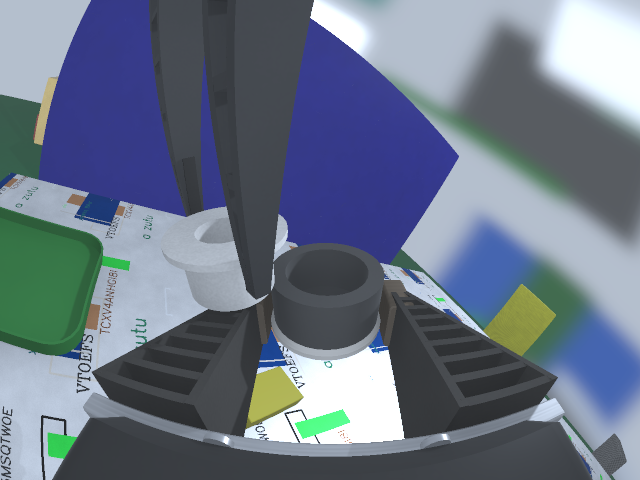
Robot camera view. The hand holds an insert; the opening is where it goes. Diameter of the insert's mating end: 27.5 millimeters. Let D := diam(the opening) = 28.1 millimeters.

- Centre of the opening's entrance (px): (327, 269)

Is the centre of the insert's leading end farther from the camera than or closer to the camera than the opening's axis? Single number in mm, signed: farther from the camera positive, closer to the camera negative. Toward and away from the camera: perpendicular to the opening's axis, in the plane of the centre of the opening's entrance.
-4

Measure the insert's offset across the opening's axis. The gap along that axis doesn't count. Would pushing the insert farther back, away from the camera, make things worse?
No
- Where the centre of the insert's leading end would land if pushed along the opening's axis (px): (232, 283)
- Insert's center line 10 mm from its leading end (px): (227, 255)
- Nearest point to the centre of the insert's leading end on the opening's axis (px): (327, 268)
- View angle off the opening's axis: 57 degrees

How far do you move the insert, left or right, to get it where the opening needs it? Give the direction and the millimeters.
31 mm right

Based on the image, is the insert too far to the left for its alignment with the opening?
Yes
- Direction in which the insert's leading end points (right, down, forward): [-0.03, 0.88, 0.47]
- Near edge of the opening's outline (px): (336, 295)
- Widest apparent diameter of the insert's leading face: 84 px
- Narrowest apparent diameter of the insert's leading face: 51 px

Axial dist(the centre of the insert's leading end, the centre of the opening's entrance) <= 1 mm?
Yes
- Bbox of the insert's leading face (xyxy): [191, 259, 274, 311]
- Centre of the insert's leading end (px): (232, 281)
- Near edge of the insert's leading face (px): (227, 311)
